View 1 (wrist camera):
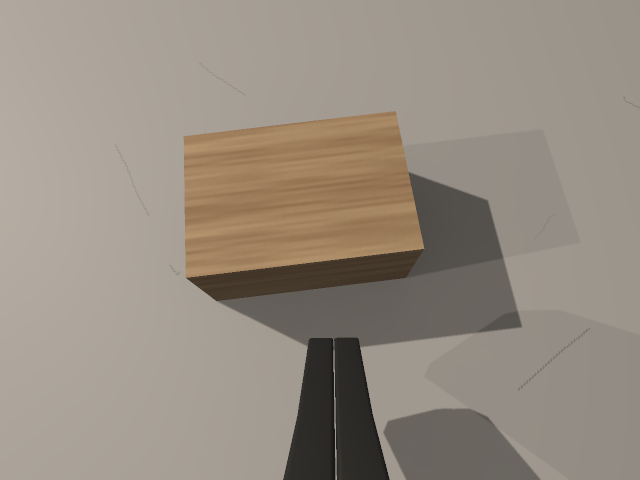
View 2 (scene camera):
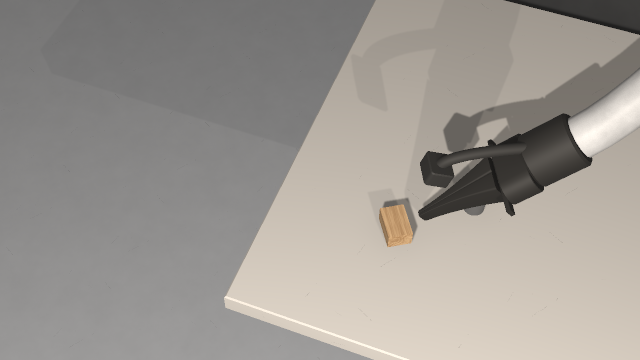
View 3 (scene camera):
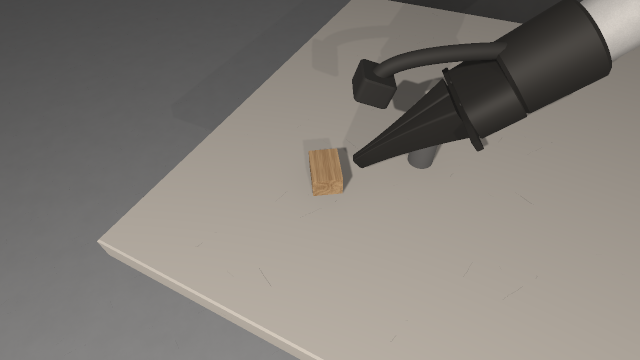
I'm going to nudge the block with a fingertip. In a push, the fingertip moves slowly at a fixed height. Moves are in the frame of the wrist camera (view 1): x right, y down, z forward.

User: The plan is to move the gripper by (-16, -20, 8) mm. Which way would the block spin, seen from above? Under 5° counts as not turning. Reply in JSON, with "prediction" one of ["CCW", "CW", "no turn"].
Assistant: {"prediction": "CW"}

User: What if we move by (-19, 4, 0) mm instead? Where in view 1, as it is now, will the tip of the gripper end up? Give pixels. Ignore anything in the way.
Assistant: (235, 384)

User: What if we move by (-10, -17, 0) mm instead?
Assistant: (281, 270)

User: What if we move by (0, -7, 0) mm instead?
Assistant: (334, 324)

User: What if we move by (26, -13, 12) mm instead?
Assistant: (450, 286)

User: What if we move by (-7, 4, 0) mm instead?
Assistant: (294, 381)
